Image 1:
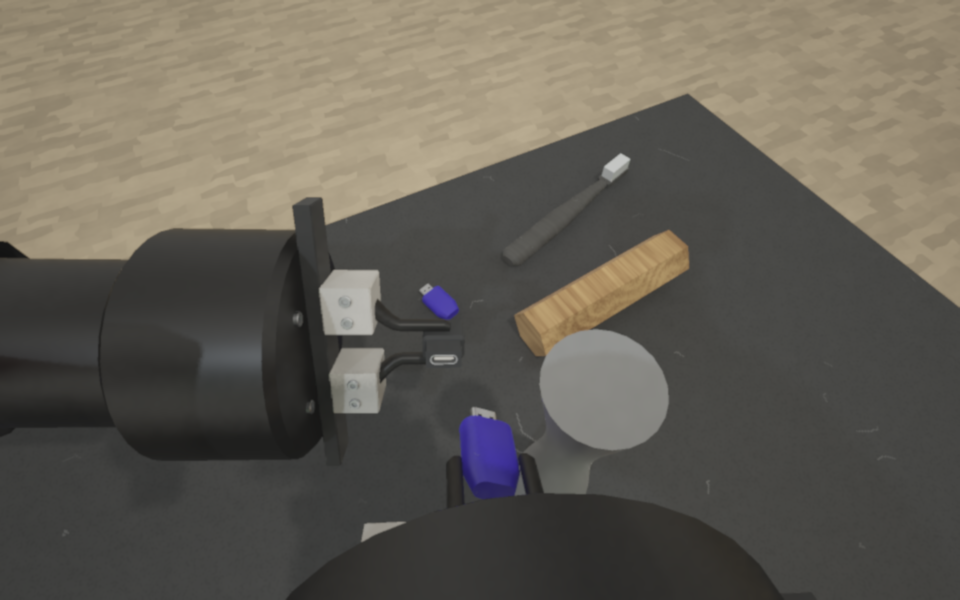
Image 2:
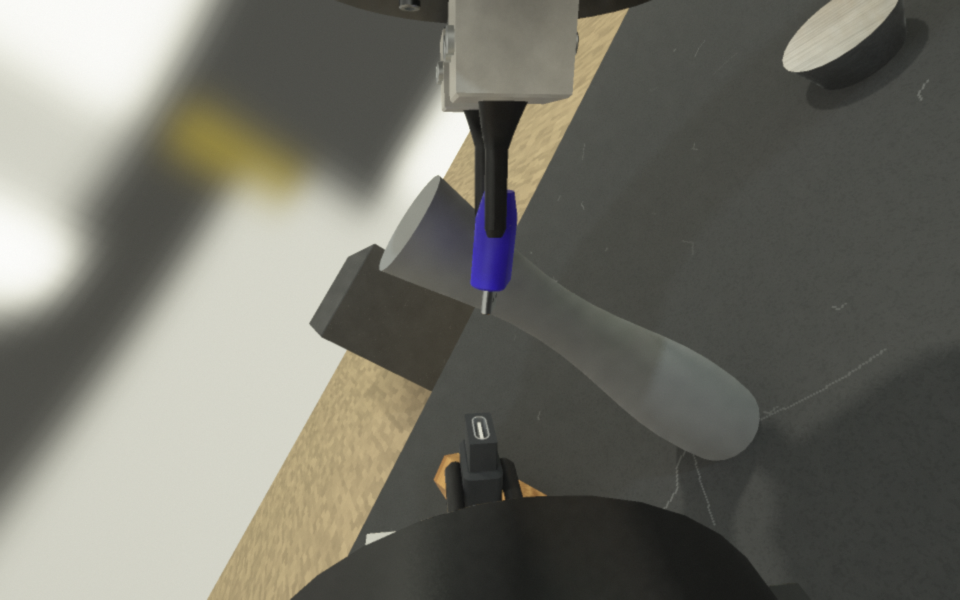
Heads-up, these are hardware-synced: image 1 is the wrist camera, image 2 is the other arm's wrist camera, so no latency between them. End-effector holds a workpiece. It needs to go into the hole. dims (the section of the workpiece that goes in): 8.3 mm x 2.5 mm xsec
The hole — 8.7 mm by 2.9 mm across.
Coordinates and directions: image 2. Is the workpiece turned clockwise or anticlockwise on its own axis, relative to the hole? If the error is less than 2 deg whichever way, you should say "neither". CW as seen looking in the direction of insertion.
Clockwise
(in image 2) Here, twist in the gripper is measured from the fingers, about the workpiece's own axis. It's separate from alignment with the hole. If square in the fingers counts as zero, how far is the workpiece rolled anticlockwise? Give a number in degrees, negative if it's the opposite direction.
-20
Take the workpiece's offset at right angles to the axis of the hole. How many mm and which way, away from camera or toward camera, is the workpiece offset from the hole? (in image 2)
12.0 mm away from the camera.
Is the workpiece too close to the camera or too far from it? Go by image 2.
Too far
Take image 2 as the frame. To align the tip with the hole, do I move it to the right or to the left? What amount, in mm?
1.7 mm left
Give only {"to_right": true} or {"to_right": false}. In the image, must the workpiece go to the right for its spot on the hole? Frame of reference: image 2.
{"to_right": false}
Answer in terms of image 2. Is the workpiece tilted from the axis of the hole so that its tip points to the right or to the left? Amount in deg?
4 deg left
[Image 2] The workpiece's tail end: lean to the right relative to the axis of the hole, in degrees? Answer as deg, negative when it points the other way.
4
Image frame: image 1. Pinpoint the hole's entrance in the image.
x=443, y=359
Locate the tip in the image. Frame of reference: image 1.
x=483, y=412
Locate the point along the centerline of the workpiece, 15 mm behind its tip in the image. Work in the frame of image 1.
x=488, y=449
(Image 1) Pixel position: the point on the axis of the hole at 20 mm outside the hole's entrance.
x=444, y=392
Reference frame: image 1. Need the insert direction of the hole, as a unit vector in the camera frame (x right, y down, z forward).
[-0.08, -0.38, 0.92]
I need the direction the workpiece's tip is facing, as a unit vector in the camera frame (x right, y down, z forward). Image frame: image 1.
[-0.09, -0.45, 0.89]
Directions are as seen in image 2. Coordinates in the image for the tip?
x=488, y=309
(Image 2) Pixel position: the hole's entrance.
x=480, y=427
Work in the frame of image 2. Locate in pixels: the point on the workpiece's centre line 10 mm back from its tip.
x=492, y=271
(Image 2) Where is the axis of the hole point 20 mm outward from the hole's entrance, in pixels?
x=480, y=353
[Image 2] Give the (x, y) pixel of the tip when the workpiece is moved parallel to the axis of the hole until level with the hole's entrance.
x=487, y=400
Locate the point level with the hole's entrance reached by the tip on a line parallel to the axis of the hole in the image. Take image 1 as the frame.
x=476, y=367
